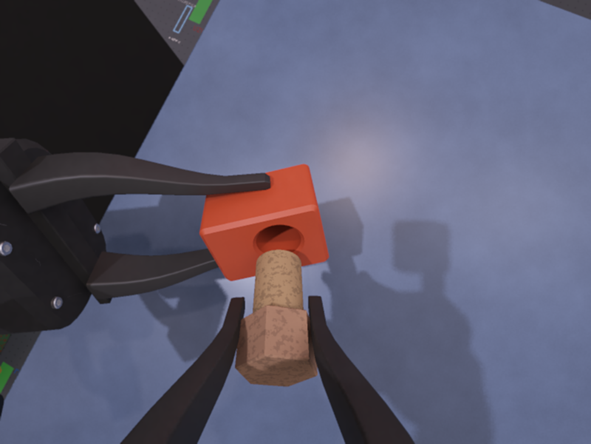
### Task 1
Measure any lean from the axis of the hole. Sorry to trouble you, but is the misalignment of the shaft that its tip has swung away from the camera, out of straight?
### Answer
No
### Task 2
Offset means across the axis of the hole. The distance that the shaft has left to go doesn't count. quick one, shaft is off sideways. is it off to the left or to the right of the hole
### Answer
to the left
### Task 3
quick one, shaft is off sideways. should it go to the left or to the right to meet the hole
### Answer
to the right
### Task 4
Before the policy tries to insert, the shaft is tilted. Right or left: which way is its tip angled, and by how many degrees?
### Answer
Right, 4 degrees
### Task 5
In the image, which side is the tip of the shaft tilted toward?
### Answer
Right
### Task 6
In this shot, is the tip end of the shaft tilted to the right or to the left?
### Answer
It's tilted to the right.
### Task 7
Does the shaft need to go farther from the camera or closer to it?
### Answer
Closer to the camera, by 5.8 mm.
